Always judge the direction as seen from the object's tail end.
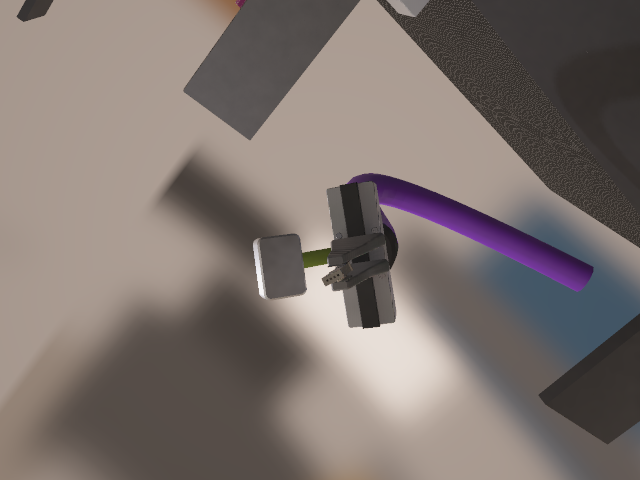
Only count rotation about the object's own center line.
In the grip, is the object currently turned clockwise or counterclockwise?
Clockwise
